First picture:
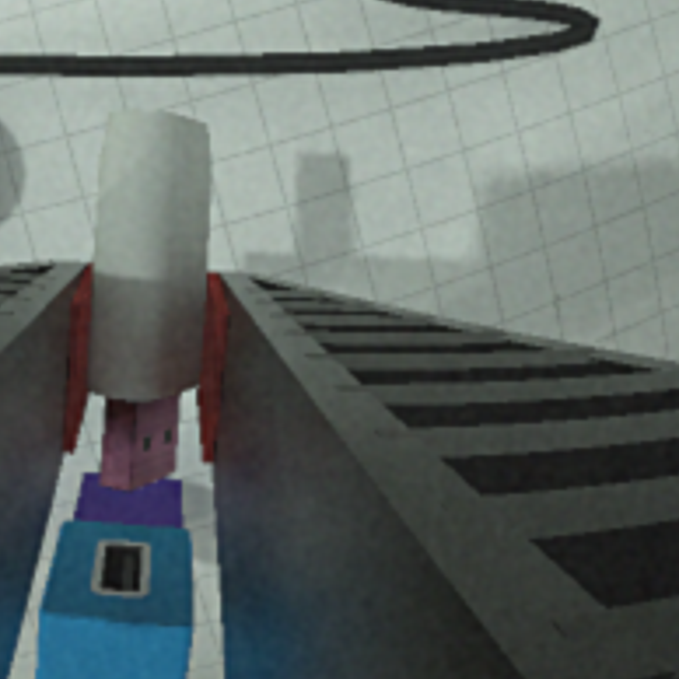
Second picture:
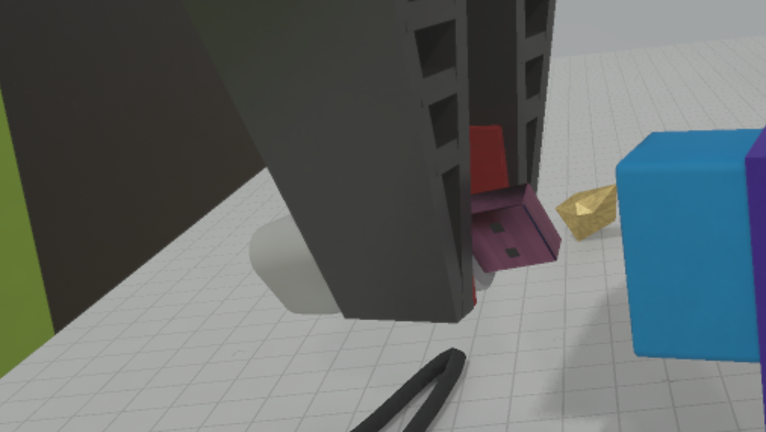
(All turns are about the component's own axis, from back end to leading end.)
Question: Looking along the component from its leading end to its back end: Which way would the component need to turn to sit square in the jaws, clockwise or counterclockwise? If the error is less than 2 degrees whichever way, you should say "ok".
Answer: Clockwise
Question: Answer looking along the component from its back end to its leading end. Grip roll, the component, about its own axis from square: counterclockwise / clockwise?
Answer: Clockwise
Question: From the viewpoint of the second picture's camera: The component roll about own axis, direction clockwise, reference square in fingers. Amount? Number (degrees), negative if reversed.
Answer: -28
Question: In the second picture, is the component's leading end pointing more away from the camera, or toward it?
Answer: Toward
